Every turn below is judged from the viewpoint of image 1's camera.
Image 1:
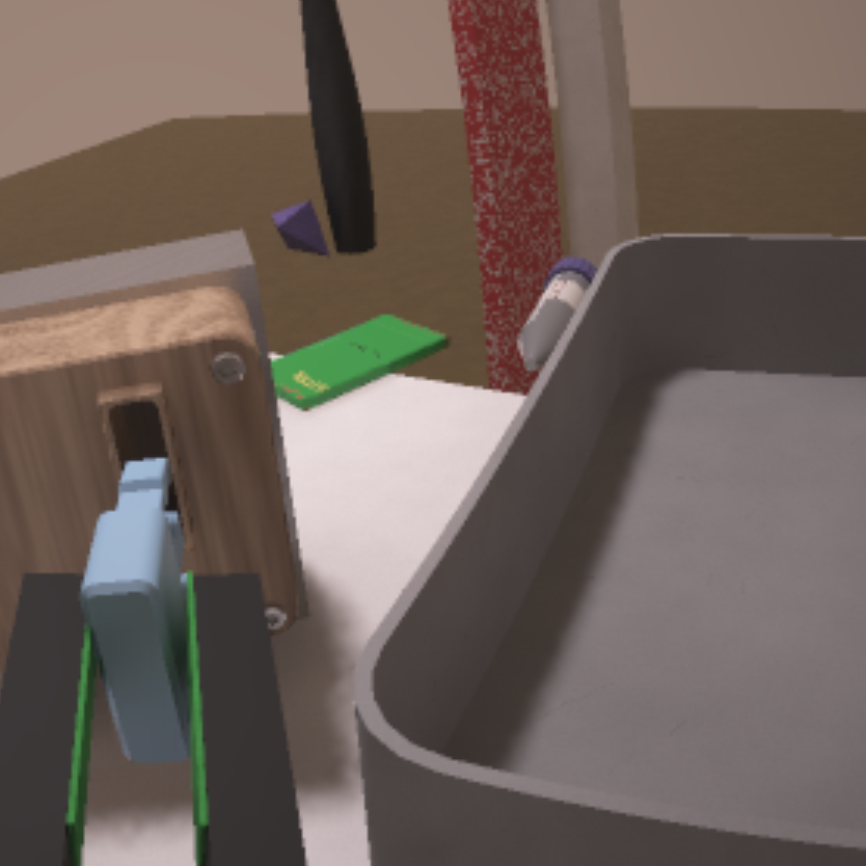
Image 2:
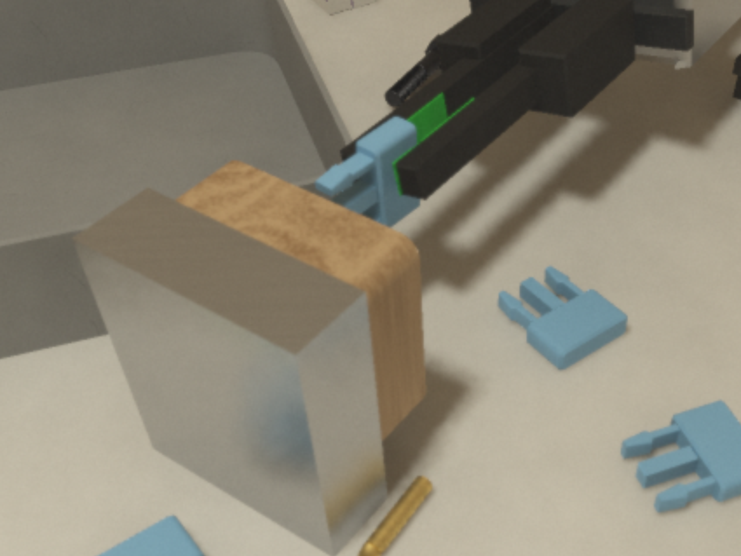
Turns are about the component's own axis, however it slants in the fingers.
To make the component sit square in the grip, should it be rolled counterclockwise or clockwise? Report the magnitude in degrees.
10° clockwise
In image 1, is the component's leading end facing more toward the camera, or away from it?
away
